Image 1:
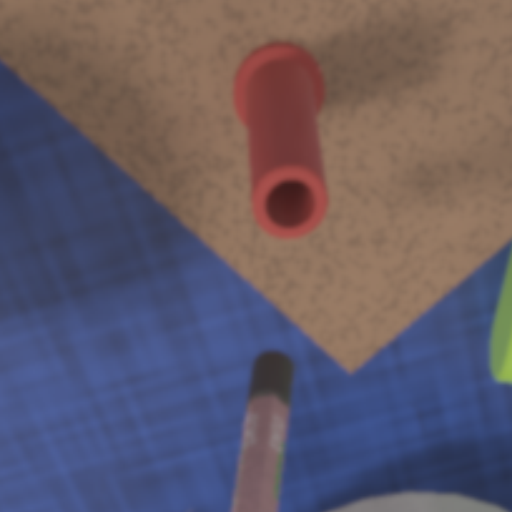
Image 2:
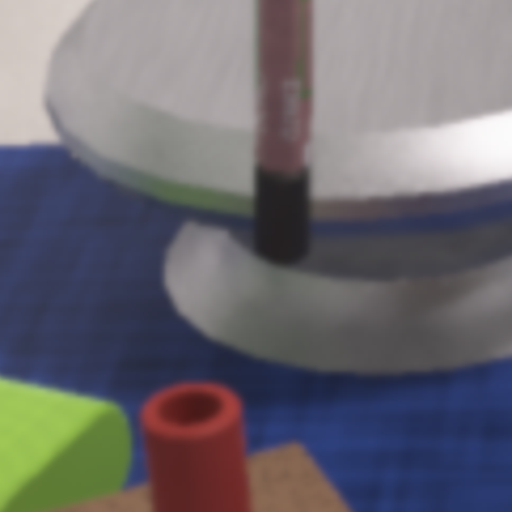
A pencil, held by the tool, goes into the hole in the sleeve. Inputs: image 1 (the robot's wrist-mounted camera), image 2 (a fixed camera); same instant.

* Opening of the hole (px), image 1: (290, 204)
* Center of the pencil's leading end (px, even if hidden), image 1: (273, 365)
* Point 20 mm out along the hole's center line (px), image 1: (297, 272)
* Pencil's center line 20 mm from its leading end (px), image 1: (264, 438)
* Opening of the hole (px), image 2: (190, 408)
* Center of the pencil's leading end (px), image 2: (282, 255)
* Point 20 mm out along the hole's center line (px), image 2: (171, 254)
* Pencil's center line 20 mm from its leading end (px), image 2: (283, 109)
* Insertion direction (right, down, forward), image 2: [0.12, 0.95, 0.27]
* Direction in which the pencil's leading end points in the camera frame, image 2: [0.01, 0.95, 0.33]
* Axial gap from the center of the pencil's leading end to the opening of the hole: 8.4 mm
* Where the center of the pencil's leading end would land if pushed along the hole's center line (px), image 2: (289, 317)
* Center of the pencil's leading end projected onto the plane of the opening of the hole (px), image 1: (271, 336)

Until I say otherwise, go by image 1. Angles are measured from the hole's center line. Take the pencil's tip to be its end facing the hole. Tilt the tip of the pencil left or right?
Left

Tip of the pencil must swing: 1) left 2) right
1

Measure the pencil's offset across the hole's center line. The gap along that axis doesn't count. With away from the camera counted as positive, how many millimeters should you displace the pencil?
-22.7 mm

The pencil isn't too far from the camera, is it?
Yes, it is.

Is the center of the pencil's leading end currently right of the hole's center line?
No

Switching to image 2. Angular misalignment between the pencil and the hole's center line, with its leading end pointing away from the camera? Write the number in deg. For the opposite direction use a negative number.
+3

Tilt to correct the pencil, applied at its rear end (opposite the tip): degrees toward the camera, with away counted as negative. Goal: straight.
-3°

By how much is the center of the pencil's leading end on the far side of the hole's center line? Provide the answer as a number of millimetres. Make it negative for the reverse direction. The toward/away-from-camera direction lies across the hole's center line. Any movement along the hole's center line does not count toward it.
+19.0
